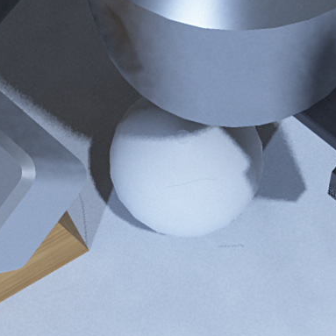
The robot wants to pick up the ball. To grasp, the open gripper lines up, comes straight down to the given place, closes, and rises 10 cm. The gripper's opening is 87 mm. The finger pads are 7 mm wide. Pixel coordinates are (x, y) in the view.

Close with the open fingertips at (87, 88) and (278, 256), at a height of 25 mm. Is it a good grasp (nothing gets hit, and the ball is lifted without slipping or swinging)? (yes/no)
yes
